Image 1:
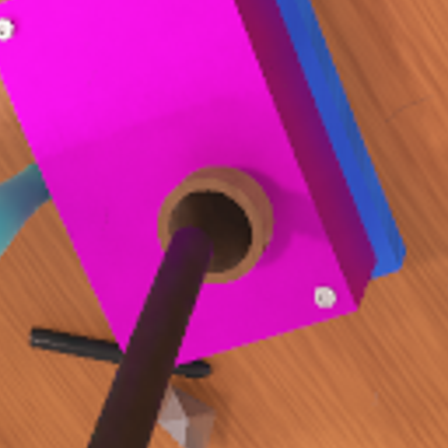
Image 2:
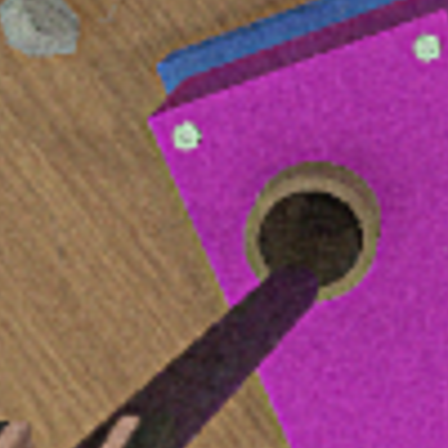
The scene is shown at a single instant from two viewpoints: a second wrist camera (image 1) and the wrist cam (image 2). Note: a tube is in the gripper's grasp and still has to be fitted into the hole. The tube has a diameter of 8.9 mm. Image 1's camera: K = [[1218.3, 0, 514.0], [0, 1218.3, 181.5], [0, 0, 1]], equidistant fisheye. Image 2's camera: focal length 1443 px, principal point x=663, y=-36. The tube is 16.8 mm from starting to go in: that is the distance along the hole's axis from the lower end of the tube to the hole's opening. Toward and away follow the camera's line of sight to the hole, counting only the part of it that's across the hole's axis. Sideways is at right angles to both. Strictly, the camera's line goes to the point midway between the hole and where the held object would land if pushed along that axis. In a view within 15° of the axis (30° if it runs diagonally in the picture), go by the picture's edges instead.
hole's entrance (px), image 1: x=209, y=231
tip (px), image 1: x=191, y=246
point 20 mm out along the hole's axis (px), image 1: x=182, y=265
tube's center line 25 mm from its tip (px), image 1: x=166, y=313
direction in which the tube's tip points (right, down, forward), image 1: [-0.05, -0.43, 0.90]
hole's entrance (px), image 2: x=310, y=239
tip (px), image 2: x=292, y=289
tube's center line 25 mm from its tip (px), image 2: x=255, y=325
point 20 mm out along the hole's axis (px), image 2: x=295, y=280
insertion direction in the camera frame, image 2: [-0.12, -0.15, 0.98]
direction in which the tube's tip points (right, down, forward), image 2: [-0.04, 0.01, 1.00]
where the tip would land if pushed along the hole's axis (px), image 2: x=304, y=254
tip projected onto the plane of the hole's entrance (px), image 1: x=214, y=219
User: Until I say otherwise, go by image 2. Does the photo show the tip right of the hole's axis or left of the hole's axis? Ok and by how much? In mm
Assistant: 0.0 mm
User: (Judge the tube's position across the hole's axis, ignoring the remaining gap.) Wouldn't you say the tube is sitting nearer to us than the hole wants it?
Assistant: No
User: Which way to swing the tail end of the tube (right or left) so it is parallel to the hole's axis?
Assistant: right
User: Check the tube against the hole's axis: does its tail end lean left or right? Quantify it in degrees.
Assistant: 7° left
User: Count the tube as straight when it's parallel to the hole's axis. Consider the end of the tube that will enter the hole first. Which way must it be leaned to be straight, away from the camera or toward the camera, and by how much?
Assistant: Toward the camera, 7°
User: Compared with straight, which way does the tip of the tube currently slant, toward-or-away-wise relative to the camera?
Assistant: Away from the camera
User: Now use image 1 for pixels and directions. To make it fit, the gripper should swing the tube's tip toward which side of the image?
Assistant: Right
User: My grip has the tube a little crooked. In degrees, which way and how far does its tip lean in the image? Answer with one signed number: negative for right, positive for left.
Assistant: 4°
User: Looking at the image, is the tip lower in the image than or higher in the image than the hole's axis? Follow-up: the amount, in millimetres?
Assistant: 2.8 mm higher
